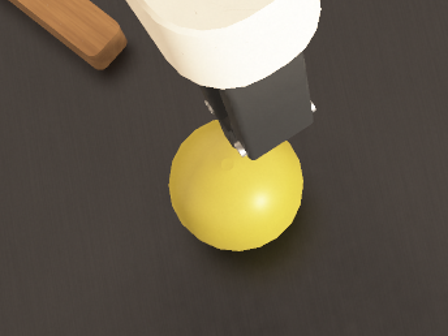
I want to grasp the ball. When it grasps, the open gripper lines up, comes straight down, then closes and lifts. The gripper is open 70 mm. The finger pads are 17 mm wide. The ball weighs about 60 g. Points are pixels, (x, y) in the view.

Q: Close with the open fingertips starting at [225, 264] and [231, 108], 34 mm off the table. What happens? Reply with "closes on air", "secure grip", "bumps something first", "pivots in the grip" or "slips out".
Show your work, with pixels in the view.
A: Way in: clear.
The fingers overlap it by 24 mm from their tips.
Width at the pads: 56 mm
Once gripped, the pads press on it about 10° from head-on.
Weight: about 60 g
Center of mass: [236, 184], 3 mm horizontally from the middle of where it's gripped
The pads can hold that.
Answer: secure grip
